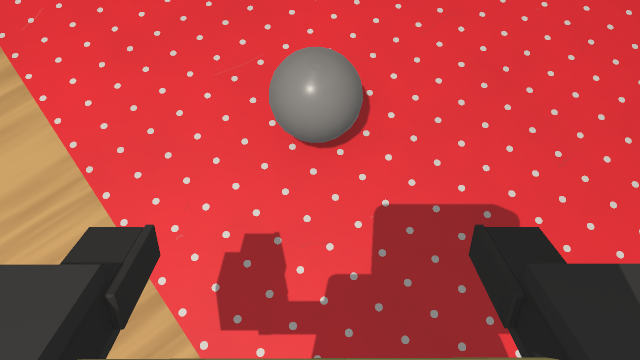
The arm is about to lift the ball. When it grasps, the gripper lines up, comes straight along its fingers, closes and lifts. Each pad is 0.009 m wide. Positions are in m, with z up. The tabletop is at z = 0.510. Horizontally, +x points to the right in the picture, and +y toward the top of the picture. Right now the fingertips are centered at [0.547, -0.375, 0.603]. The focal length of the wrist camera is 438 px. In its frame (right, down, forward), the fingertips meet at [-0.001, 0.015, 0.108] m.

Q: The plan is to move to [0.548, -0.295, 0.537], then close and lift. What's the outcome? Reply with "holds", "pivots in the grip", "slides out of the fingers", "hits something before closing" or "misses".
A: holds

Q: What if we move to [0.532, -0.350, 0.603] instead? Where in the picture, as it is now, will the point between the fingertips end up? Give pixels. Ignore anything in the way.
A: [259, 144]

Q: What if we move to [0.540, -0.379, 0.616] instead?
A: [280, 240]

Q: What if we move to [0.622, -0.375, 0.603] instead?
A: [616, 240]

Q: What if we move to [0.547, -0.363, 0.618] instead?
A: [315, 169]
